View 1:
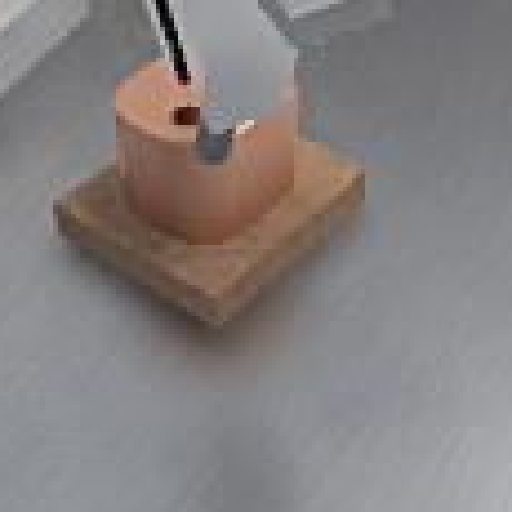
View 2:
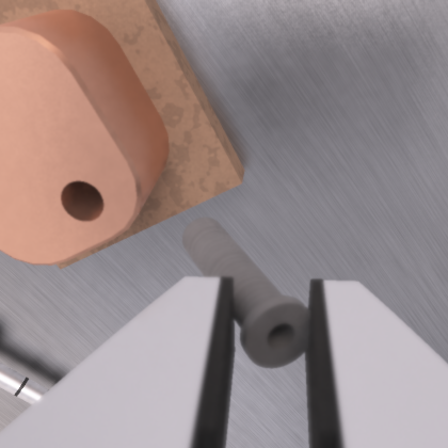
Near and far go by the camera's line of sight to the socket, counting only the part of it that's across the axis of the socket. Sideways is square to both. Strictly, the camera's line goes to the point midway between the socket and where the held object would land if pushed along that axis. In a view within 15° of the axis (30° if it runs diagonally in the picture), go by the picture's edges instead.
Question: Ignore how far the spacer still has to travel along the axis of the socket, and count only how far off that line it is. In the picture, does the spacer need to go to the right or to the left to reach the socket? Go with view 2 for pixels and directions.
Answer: It needs to go to the left.

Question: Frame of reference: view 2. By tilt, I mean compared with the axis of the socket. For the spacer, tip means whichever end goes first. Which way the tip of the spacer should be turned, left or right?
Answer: It should be turned to the right.
